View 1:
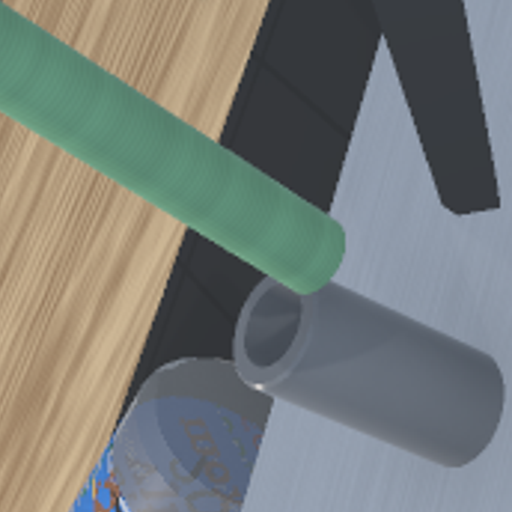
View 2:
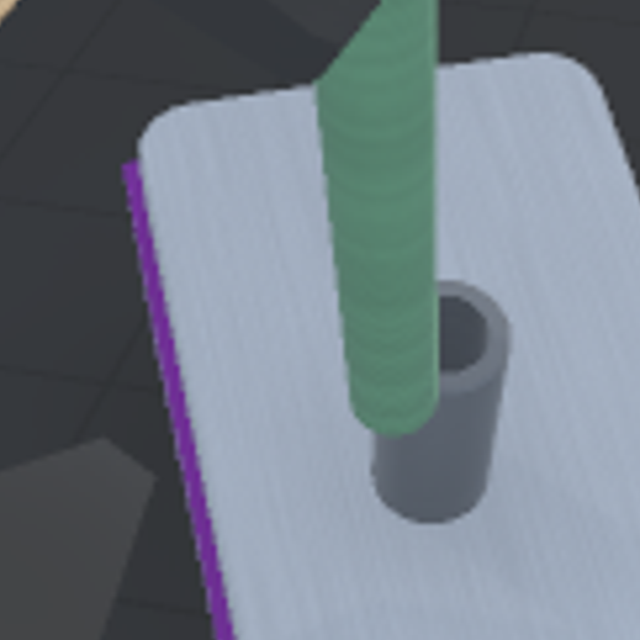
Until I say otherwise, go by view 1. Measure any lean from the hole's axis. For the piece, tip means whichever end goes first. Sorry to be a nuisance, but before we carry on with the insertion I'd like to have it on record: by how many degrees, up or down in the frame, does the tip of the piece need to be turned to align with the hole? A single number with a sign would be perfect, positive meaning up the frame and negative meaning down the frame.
+5°
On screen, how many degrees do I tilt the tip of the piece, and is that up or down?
5°, up
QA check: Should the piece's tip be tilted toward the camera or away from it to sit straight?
The tip should be tilted 3° toward the camera.
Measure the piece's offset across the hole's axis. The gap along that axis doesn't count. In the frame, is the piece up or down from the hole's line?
It's up from the line in the frame.
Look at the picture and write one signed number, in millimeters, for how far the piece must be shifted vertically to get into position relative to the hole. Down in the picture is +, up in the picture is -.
+7.8 mm
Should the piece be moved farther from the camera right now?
Yes
